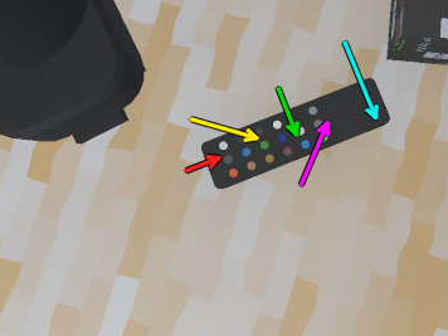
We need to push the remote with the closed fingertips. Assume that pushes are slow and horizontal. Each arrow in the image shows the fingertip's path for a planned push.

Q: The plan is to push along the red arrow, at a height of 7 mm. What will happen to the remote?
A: It slides along with almost no turn.
